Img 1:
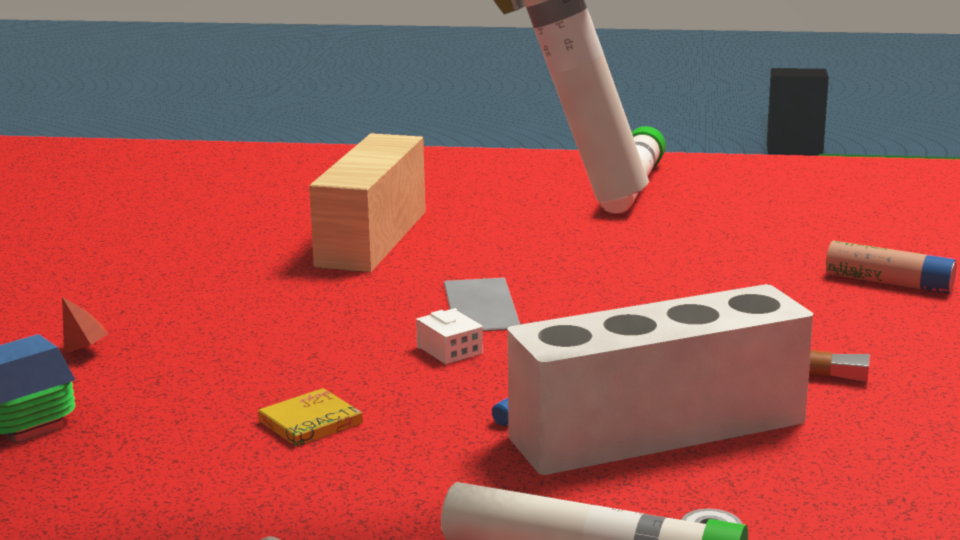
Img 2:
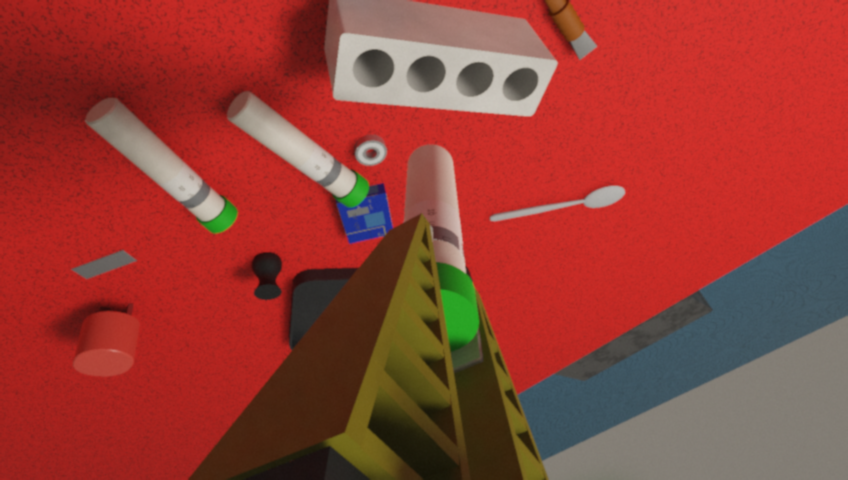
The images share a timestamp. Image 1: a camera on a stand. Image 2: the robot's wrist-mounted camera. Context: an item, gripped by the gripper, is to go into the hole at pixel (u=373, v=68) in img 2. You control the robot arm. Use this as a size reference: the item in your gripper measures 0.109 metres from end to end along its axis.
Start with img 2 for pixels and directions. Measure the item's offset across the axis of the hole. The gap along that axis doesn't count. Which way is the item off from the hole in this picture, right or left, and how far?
Right, 12.2 mm
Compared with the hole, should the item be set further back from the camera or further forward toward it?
Further forward
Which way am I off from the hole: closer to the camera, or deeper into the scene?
Deeper into the scene.
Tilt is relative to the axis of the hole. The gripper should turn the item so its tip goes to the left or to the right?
So the tip goes to the left.
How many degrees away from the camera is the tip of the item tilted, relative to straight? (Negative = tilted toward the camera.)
19°
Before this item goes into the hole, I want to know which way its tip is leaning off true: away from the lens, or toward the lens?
Away from the lens
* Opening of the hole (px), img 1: (565, 335)
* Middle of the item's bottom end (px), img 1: (623, 192)
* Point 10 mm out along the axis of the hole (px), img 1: (565, 313)
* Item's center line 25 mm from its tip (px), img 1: (602, 133)
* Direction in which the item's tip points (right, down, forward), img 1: [0.35, 0.91, 0.24]
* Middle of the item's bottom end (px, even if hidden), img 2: (430, 164)
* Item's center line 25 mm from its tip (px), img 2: (430, 189)
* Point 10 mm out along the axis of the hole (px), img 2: (376, 79)
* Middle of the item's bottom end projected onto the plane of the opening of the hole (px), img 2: (404, 91)
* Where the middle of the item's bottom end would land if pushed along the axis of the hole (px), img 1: (620, 338)
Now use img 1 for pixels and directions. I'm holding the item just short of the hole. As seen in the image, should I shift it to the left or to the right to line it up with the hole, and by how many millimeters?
To the left, 22.6 mm
